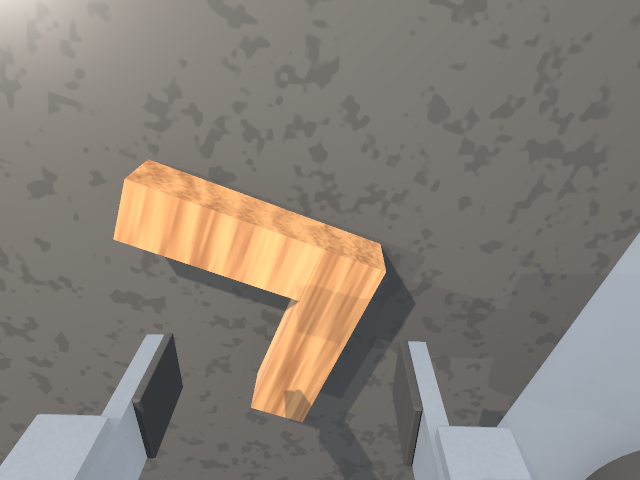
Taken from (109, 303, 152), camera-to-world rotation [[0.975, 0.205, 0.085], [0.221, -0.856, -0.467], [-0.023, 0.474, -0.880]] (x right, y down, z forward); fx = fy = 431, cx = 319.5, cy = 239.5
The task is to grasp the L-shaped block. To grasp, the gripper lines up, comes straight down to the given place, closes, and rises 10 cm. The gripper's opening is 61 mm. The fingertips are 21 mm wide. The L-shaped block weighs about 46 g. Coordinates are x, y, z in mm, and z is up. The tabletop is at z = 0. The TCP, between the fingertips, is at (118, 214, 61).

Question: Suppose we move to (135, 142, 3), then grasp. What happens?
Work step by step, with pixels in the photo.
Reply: Open fingertips: (242, 389) and (368, 393)
Their height above the table: 3 mm
Way in: clear.
The fingers overlap it by 17 mm from their tips.
Width at the pads: 25 mm
Once gripped, the pads press on it about 5° from head-on.
Weight: about 46 g
Center of mass: (276, 288), 60 mm horizontally from the middle of where it's gripped
The pads can hold that.
Answer: It's held firmly, and lifts cleanly.

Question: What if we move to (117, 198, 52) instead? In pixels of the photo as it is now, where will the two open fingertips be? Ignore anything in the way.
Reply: (182, 376) and (373, 382)
